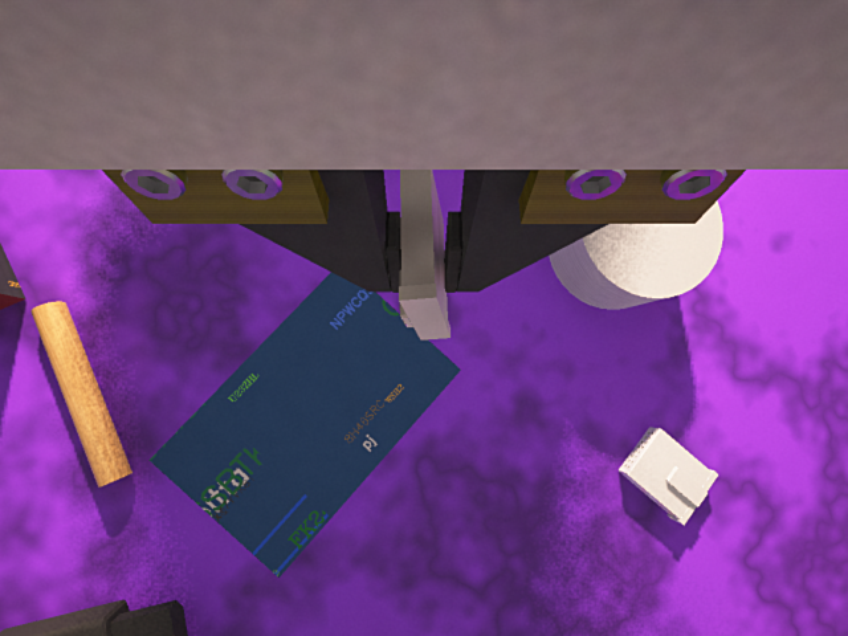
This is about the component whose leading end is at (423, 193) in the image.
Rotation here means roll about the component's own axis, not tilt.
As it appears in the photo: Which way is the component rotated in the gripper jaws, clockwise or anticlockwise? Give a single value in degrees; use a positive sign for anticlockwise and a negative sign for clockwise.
9
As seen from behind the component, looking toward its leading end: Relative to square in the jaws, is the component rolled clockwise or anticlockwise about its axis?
Anticlockwise
